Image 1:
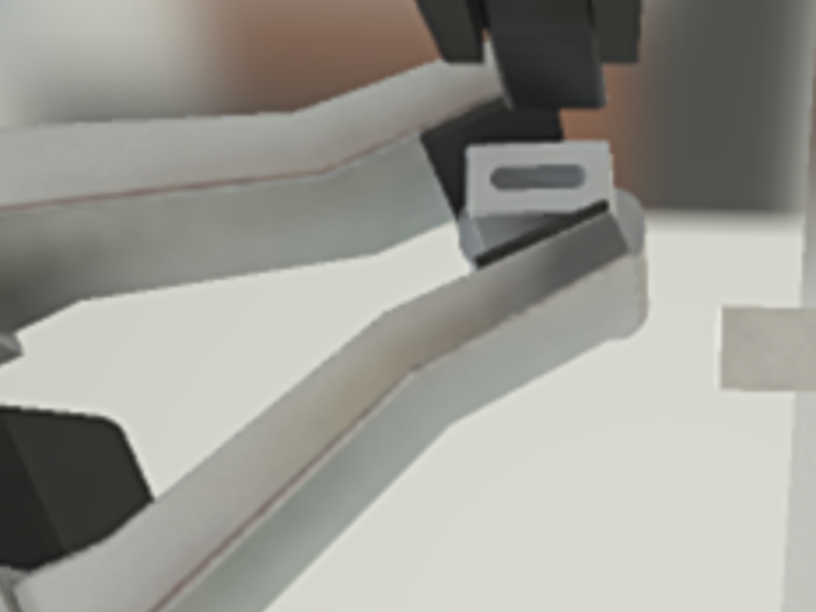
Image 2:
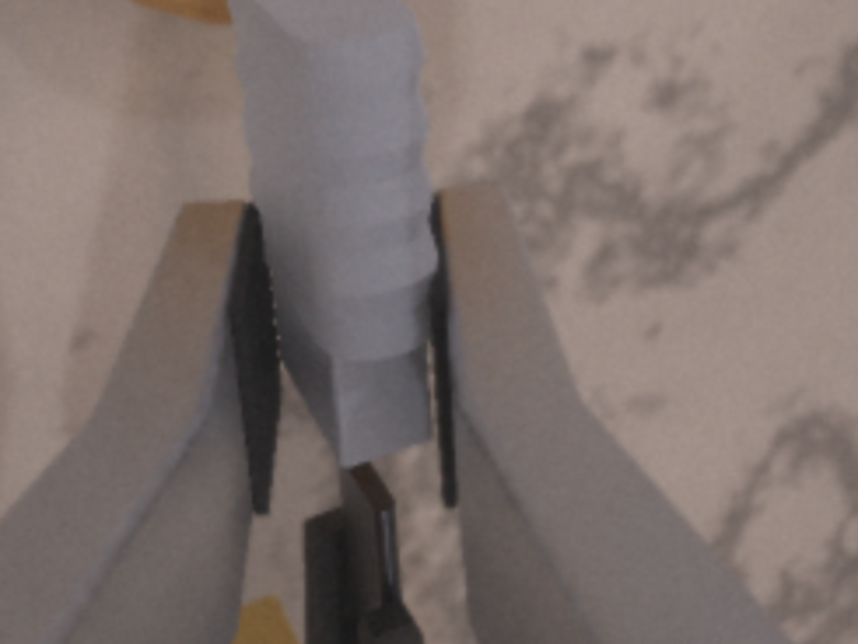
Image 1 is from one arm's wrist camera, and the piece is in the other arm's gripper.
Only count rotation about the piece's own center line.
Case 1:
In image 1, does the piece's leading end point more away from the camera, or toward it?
Toward

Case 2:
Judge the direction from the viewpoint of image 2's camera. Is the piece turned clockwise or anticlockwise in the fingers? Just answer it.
Anticlockwise

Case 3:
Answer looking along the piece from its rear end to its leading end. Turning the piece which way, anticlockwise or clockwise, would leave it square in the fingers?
Clockwise
